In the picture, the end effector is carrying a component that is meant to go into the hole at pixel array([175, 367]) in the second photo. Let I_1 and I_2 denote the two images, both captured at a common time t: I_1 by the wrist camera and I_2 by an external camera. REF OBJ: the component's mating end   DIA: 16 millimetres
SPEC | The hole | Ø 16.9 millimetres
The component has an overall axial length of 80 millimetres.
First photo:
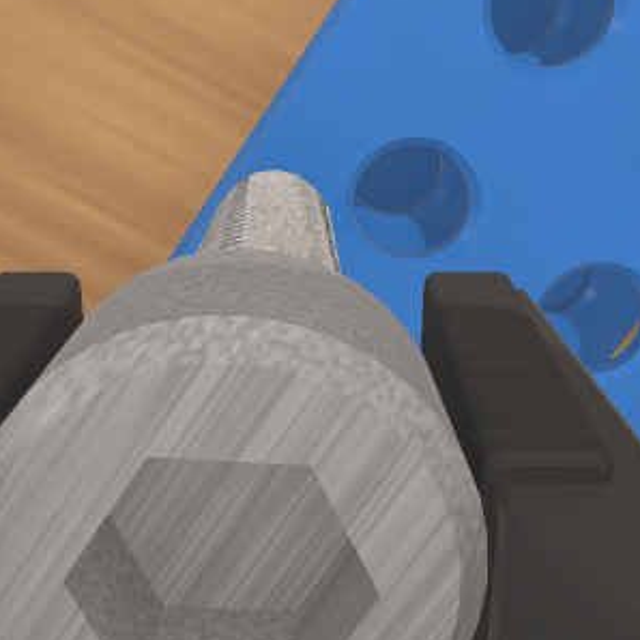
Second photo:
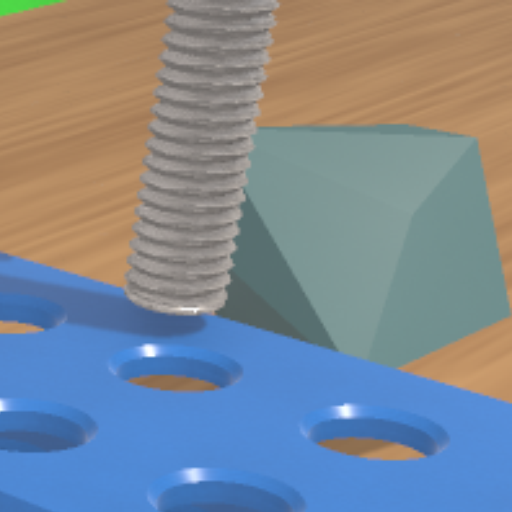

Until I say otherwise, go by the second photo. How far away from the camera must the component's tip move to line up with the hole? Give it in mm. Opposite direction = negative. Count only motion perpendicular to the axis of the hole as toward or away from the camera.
-19.7
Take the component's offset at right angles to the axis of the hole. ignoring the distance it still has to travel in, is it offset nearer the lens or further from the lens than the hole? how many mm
further from the lens, 19.7 mm
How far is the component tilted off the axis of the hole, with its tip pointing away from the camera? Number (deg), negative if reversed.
+1
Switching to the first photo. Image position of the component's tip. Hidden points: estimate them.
(273, 225)
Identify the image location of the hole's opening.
(413, 205)
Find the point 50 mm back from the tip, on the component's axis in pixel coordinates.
(255, 354)
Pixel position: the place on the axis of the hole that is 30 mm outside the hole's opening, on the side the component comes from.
(448, 271)
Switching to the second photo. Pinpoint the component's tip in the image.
(173, 298)
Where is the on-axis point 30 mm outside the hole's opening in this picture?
(197, 163)
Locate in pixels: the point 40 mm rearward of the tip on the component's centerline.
(217, 34)
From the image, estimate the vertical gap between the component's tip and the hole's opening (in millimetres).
3.9 mm
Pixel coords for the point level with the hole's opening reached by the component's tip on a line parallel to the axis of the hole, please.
(171, 322)
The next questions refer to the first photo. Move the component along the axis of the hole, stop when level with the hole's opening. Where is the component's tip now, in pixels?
(274, 218)
